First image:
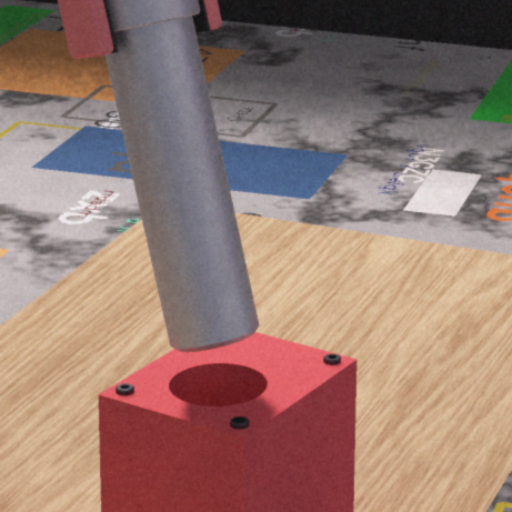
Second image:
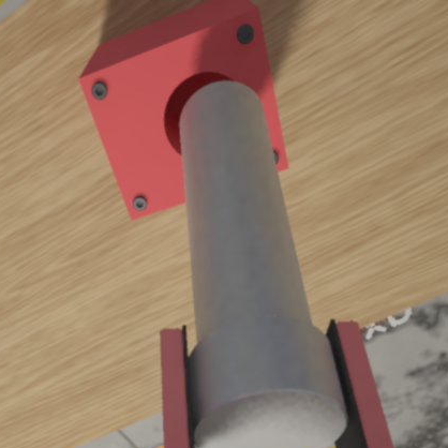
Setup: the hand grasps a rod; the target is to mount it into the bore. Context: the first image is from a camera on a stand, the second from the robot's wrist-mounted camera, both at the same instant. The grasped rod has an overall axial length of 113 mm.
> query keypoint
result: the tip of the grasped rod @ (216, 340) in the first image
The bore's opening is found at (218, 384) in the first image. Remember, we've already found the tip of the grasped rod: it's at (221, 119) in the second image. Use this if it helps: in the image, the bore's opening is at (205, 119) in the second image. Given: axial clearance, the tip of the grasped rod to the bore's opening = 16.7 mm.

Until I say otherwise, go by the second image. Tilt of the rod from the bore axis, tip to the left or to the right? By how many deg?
2 degrees left
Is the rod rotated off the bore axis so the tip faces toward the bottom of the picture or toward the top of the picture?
Up
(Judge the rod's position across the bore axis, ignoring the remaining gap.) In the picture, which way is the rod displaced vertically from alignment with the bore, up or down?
Up
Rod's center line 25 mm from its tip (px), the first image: (197, 258)
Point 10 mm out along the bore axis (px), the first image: (218, 353)
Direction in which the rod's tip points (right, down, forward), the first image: [0.19, 0.97, 0.13]
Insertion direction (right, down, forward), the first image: [-0.05, 0.95, 0.32]
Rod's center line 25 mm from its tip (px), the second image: (228, 168)
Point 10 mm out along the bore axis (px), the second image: (207, 127)
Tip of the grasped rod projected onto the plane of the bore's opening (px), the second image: (216, 107)
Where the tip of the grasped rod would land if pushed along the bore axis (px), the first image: (216, 392)
